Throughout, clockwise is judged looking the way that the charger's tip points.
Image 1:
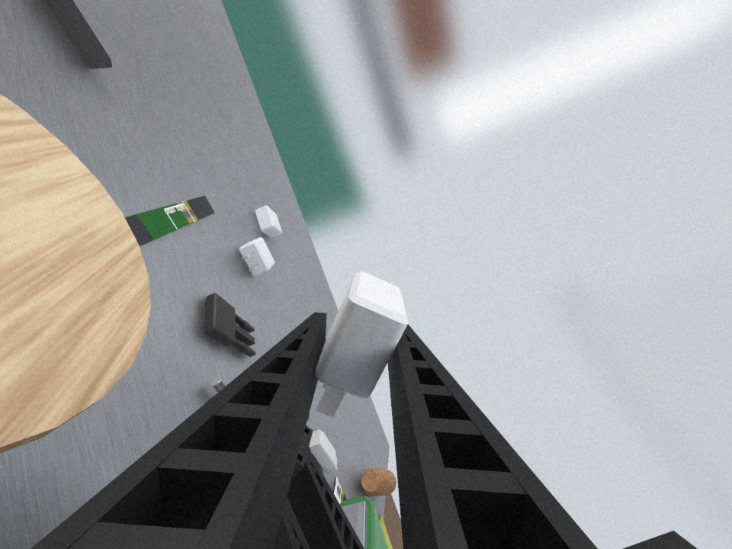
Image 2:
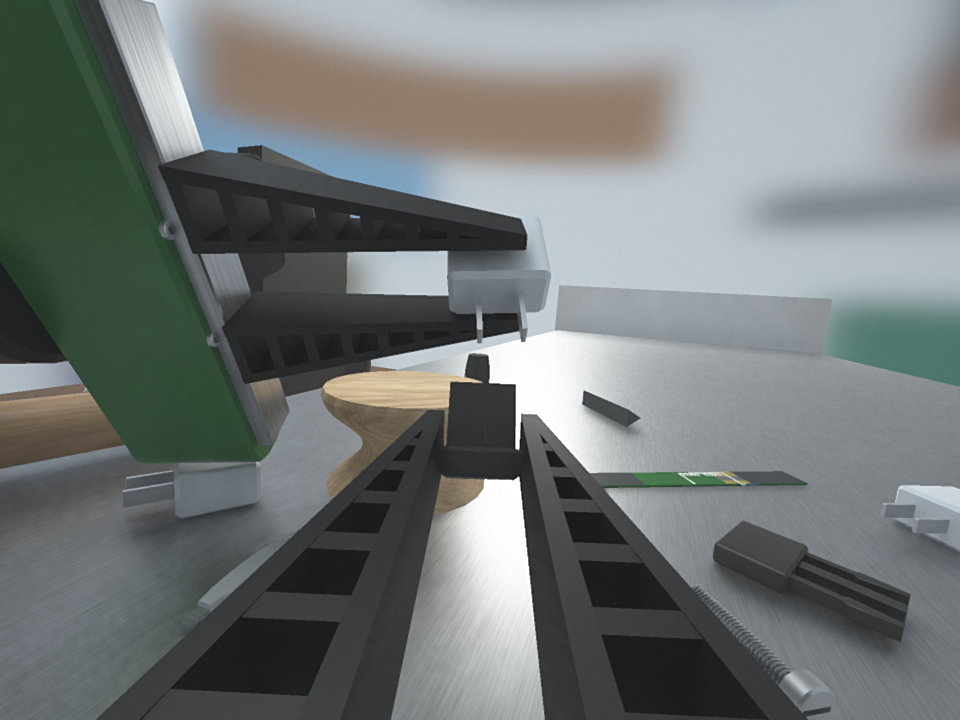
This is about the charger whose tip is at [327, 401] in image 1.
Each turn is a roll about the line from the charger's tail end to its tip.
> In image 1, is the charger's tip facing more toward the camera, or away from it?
away
